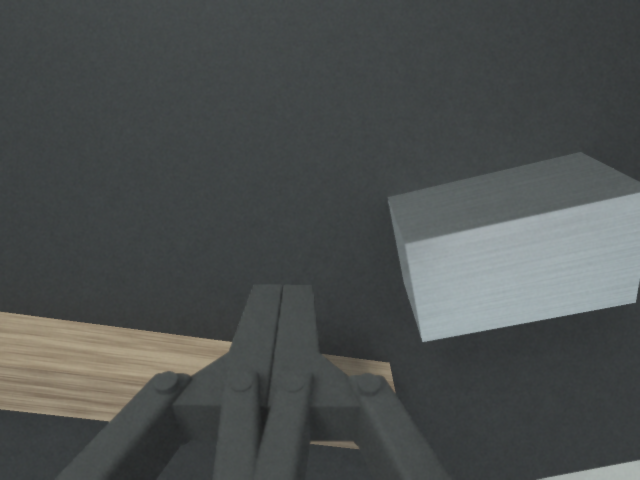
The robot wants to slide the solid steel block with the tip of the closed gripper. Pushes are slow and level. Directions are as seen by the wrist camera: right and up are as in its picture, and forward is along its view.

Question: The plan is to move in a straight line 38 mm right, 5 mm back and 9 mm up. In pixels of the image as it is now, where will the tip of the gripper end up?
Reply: (419, 270)

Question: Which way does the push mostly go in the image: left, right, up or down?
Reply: right

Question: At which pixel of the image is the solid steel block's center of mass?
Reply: (502, 246)

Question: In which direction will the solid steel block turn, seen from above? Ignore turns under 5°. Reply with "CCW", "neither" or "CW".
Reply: neither
